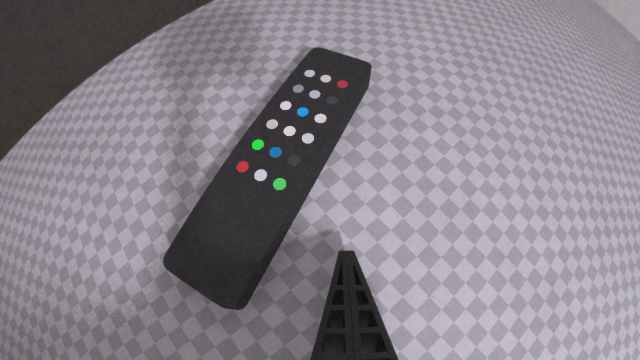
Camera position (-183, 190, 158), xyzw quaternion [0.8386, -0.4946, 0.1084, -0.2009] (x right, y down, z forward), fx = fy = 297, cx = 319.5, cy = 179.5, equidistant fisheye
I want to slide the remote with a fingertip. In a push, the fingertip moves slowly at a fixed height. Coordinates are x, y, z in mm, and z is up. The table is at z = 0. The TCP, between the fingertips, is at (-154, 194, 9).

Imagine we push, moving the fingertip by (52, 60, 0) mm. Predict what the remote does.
It slides, and turns counterclockwise by about 15° (seen from above).
